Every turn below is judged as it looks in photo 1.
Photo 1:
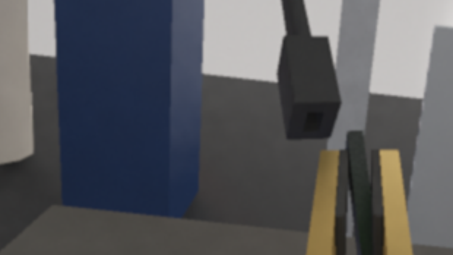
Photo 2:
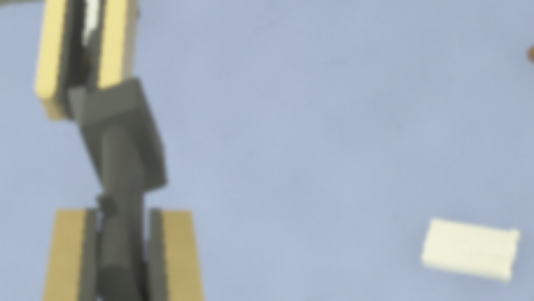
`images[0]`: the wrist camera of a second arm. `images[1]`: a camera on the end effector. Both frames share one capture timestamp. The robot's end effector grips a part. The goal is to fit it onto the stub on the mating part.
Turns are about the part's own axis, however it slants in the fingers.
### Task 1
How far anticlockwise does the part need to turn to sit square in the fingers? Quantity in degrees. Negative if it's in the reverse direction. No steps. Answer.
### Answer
20.1
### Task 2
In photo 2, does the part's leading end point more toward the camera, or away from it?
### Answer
Away
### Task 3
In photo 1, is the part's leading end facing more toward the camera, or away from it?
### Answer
Toward
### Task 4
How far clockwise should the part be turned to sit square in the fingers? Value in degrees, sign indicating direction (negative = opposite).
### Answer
-20.1
